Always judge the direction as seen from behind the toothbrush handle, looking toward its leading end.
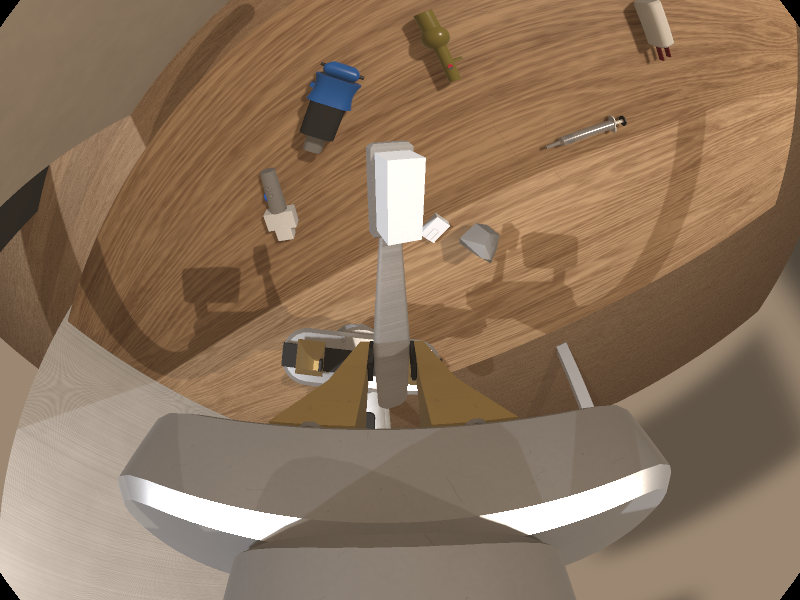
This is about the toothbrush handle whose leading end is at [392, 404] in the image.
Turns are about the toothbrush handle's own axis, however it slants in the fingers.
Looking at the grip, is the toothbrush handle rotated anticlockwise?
Yes
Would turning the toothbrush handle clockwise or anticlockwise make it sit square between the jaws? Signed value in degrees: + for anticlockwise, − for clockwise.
-20
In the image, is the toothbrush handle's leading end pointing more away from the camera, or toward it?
Away
